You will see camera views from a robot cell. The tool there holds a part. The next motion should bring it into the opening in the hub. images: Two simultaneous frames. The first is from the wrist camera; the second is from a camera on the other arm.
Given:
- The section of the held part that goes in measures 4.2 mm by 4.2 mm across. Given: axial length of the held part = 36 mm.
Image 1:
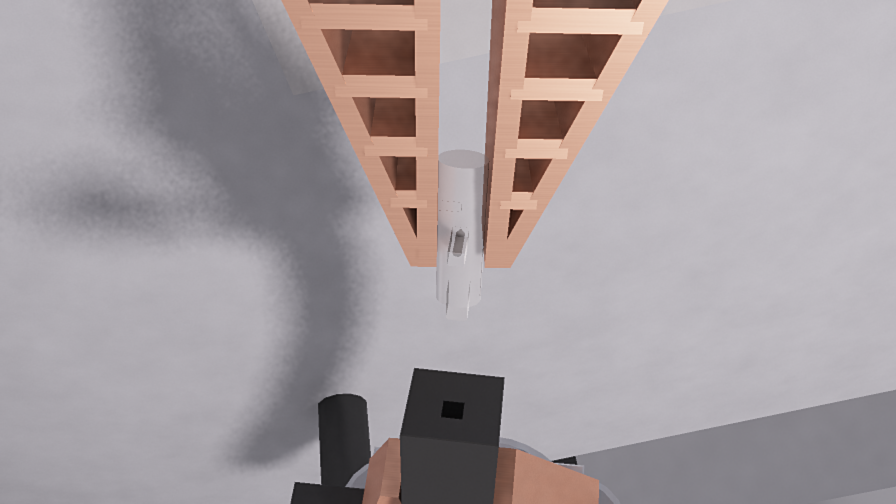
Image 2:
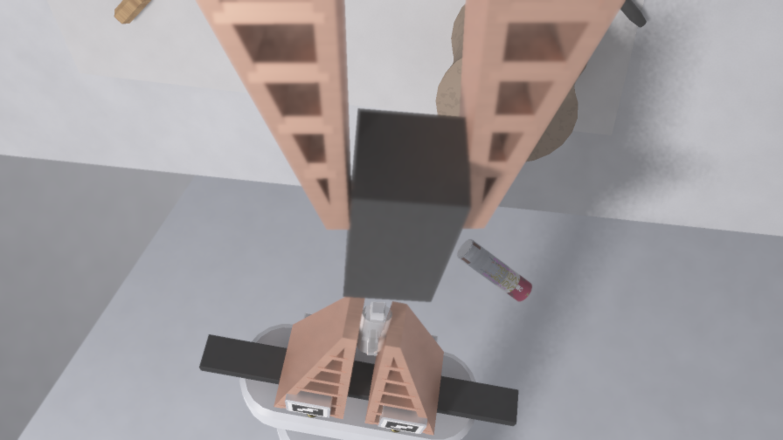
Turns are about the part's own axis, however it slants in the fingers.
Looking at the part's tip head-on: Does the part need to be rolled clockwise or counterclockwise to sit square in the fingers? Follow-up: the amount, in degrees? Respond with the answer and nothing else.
7° clockwise
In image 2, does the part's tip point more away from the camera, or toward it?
toward
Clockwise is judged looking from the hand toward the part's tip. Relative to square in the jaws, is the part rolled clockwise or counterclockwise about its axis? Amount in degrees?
7° clockwise
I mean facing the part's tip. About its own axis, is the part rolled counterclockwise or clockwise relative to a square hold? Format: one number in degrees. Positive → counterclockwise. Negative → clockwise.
7
